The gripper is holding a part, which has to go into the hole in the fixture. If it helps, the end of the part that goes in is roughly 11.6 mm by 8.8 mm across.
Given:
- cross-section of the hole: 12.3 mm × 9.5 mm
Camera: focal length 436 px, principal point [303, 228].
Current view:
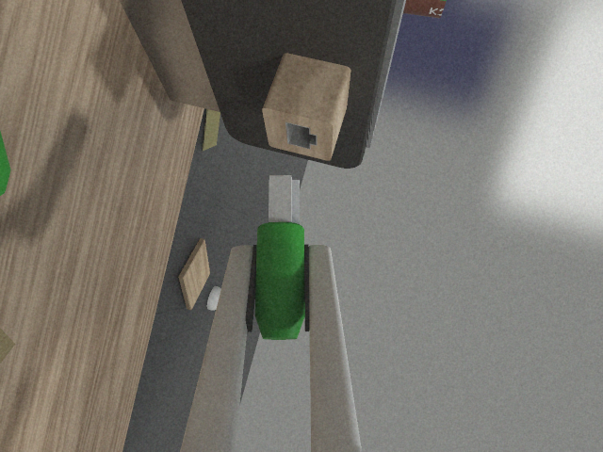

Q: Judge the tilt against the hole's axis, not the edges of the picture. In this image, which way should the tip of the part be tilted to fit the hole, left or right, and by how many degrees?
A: Right, 16.6 degrees
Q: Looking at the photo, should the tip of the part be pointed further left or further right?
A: It should be pointed further right.
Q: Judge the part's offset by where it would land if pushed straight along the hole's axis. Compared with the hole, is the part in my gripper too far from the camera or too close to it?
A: It's too close to the camera.
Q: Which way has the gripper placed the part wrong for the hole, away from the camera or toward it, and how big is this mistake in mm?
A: Toward the camera, 1.9 mm.
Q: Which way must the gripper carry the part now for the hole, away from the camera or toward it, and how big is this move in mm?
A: Away from the camera, 1.9 mm.
